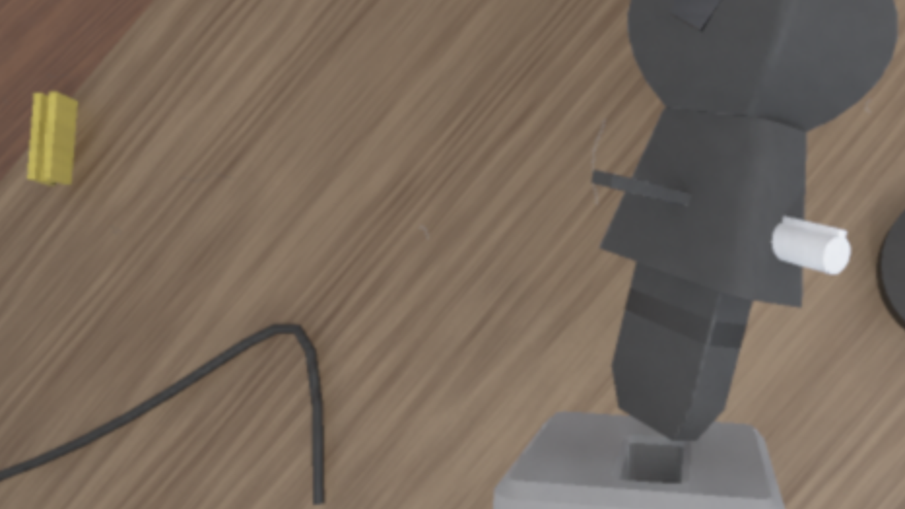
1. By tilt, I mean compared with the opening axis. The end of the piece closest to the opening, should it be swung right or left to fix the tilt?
It should be swung right.
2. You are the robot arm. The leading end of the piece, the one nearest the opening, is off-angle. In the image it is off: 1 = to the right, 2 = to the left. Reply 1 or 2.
2
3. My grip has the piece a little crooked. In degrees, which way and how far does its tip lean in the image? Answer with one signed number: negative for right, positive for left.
10°
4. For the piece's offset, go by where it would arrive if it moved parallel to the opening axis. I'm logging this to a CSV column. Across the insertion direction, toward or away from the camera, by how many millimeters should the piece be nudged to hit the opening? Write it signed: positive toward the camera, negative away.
1.6
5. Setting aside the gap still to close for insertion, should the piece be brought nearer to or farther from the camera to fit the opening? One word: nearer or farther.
nearer
